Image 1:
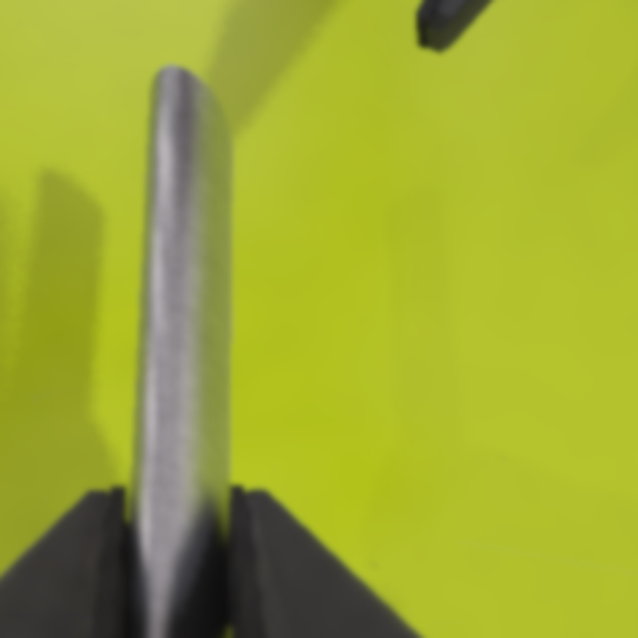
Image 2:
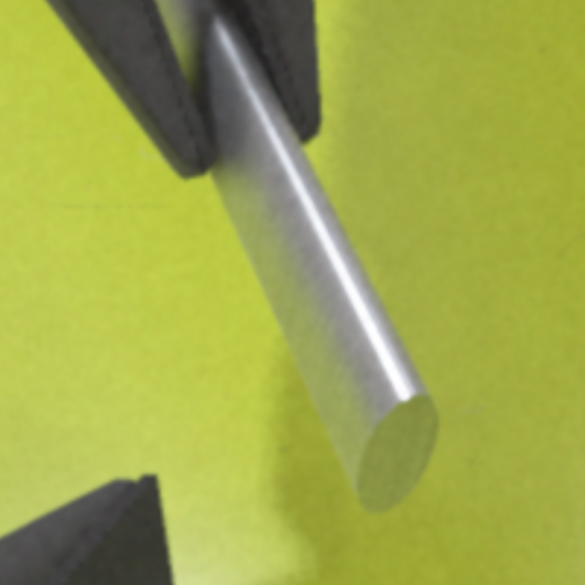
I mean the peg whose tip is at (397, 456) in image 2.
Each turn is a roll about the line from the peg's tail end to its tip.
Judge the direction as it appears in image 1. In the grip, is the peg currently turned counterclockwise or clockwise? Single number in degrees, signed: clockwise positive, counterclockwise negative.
-15.4
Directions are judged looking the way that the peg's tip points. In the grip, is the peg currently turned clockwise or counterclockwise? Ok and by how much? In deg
15.4 deg counterclockwise
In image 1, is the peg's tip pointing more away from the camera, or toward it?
Away
